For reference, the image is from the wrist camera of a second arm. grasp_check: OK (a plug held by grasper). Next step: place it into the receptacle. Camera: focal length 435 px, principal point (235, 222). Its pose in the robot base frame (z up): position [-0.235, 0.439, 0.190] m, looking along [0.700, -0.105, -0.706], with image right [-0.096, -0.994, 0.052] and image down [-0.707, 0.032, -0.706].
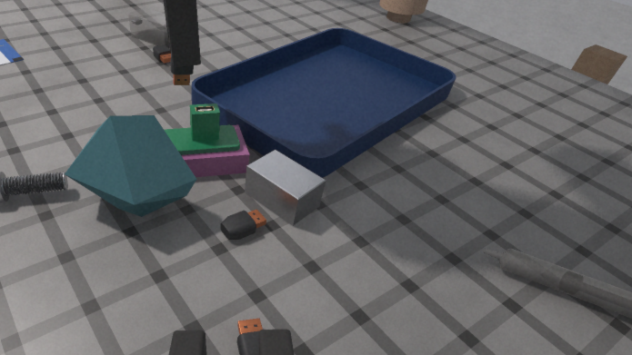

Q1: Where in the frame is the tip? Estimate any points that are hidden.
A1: (181, 84)

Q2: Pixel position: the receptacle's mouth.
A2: (204, 108)

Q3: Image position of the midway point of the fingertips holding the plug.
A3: (184, 54)

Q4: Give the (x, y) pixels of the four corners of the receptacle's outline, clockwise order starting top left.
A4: (195, 107), (212, 106), (214, 110), (196, 111)

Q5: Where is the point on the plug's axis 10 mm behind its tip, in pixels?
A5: (181, 70)

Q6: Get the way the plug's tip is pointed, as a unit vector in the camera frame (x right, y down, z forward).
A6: [-0.11, 0.77, 0.63]

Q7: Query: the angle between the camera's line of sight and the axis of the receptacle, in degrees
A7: 60°

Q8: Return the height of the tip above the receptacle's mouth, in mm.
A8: 1.7 mm

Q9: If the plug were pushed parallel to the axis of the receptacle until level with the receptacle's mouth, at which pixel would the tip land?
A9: (181, 86)

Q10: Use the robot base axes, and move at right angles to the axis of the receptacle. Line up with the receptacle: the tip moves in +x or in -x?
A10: -x

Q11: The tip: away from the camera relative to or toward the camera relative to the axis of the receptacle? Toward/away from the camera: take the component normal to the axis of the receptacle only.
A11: Away

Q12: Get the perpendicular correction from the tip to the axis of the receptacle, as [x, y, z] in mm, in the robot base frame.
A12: [-29.8, -14.9, 0.0]

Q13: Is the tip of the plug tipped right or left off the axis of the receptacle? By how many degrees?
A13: Left, 4°

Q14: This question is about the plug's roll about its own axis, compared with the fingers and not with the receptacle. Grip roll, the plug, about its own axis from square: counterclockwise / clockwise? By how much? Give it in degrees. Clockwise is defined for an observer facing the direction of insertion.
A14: Counterclockwise, 2°

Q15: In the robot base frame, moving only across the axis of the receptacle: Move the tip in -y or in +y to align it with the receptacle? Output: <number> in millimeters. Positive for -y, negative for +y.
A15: 14.9

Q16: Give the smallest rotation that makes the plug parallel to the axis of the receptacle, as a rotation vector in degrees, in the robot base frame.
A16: [-4, -5, 0]
